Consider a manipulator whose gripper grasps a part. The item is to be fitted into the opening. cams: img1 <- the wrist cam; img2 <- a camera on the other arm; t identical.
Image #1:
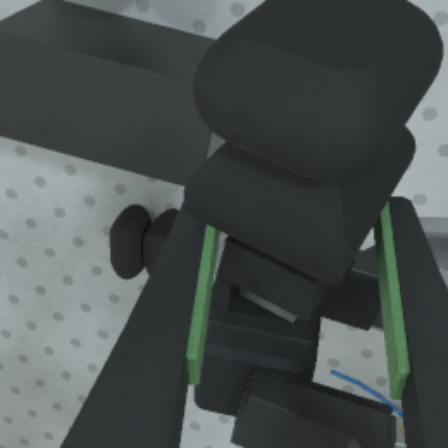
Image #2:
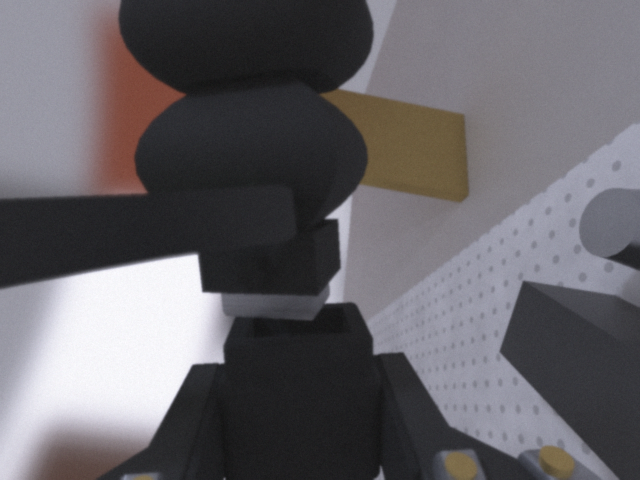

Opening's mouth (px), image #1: [269, 277]
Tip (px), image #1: [287, 279]
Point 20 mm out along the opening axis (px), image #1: [278, 214]
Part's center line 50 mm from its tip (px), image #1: [319, 94]
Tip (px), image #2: [279, 307]
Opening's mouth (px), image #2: [298, 321]
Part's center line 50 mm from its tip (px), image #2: [258, 61]
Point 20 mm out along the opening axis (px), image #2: [295, 235]
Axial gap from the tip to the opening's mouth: 5.1 mm
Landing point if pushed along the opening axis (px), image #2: [280, 329]
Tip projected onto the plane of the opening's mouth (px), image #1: [284, 294]

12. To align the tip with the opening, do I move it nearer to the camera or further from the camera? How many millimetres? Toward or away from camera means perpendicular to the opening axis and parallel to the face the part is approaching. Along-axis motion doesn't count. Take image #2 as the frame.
Further, 4.0 mm

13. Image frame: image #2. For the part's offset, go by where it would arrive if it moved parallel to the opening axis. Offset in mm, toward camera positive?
4.0 mm

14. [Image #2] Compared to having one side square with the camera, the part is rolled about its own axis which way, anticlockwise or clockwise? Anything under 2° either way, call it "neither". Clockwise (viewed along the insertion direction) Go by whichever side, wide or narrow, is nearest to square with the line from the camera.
Clockwise

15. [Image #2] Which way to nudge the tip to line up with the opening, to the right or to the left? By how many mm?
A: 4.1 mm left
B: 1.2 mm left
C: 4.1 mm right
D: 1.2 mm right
C

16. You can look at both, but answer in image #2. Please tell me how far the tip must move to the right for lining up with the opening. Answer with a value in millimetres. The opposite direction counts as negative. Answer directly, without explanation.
4.1

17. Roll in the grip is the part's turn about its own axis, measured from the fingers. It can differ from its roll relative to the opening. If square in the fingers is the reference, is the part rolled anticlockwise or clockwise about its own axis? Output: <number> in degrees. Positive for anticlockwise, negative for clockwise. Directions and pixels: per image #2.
-26

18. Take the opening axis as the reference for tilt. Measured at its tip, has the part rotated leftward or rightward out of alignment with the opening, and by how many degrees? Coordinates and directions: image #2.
Rightward, 2°

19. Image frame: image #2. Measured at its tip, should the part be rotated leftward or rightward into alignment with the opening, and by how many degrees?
Leftward, 2°

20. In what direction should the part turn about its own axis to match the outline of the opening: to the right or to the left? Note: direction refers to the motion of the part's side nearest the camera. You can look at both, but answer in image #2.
Right

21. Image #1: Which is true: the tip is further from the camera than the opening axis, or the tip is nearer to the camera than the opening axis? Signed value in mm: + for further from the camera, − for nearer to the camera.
-4.1
